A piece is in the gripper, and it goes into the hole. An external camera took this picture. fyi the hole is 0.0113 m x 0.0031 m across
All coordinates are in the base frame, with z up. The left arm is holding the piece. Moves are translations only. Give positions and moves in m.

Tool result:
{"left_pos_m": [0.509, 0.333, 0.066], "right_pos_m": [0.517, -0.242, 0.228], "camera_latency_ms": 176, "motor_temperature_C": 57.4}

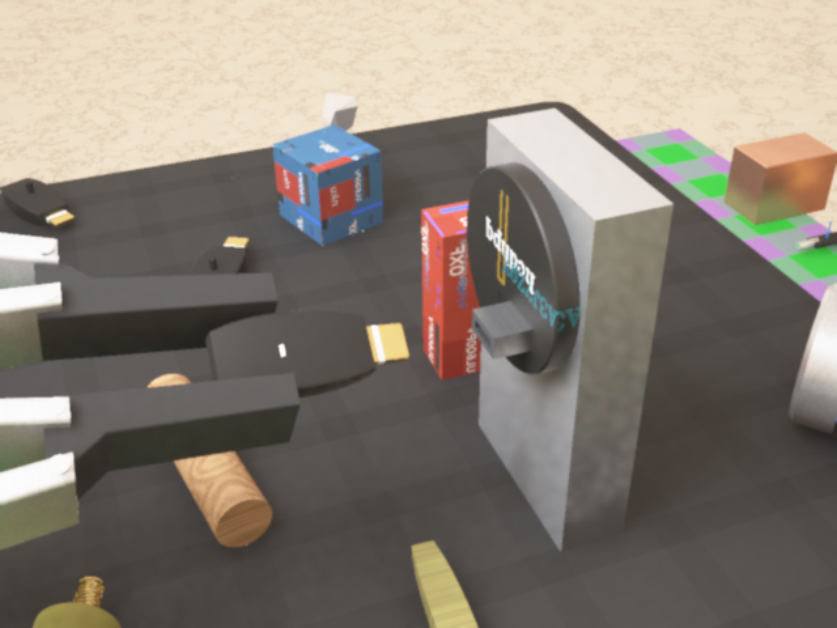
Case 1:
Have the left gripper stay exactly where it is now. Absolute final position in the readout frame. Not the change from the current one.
[0.509, 0.333, 0.066]
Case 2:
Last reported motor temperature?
57.4 C
